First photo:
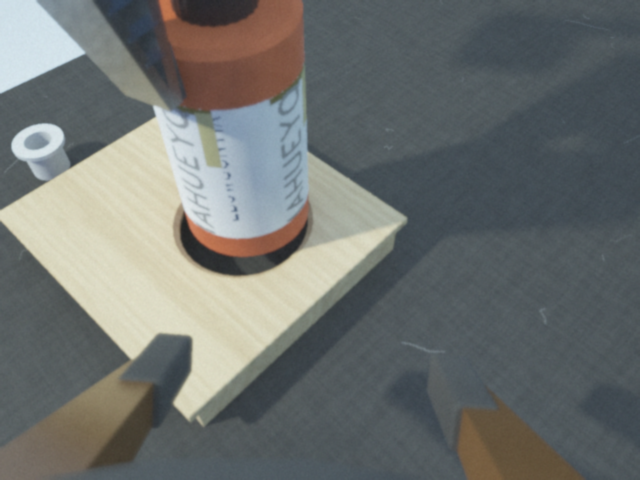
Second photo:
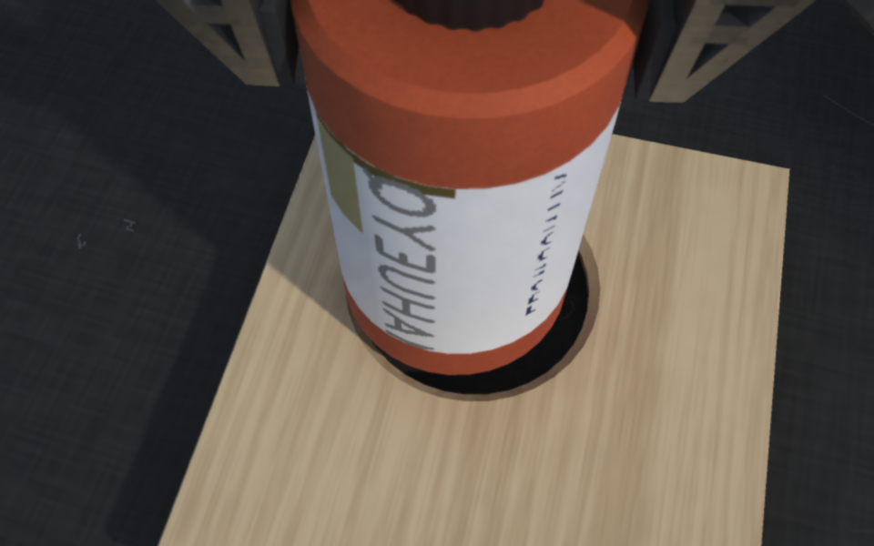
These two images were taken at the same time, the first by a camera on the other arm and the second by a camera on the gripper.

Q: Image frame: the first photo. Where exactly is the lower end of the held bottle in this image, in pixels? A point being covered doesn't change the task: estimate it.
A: (248, 210)
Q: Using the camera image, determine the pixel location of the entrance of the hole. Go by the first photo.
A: (243, 219)
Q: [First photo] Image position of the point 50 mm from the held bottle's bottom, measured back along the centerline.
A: (232, 105)
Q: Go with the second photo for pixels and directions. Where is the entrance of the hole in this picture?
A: (472, 280)
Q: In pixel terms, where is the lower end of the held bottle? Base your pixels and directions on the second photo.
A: (454, 275)
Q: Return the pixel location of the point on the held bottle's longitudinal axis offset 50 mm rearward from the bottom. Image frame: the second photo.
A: (461, 127)
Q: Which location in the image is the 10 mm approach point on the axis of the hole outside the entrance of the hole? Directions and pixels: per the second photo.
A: (474, 257)
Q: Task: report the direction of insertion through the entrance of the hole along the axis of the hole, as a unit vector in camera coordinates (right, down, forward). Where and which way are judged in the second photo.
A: [0.00, 0.47, 0.88]
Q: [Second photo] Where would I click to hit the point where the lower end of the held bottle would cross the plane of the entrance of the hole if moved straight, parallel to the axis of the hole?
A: (454, 279)
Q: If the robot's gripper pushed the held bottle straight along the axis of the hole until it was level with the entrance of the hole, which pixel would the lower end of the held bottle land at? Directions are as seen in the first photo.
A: (249, 213)
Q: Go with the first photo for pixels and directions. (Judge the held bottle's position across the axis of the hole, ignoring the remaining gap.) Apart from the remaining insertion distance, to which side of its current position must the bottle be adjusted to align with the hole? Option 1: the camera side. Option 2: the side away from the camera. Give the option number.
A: 1
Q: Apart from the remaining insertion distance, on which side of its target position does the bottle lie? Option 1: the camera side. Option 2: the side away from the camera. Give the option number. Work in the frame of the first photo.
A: 2
